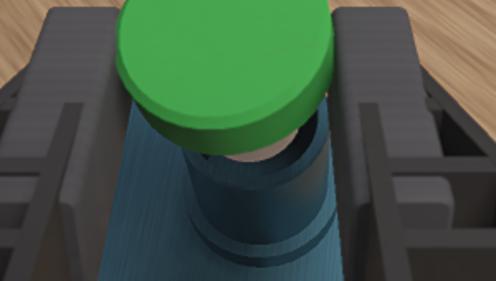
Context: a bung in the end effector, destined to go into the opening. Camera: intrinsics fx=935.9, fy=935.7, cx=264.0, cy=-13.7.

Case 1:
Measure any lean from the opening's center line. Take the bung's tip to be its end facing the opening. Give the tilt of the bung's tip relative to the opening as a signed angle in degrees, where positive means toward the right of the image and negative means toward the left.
+6°

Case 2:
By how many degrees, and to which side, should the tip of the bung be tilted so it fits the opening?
6° to the left

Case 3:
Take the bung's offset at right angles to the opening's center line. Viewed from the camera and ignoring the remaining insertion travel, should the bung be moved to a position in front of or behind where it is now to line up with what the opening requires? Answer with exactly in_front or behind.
behind

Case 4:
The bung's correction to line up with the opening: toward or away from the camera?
Away
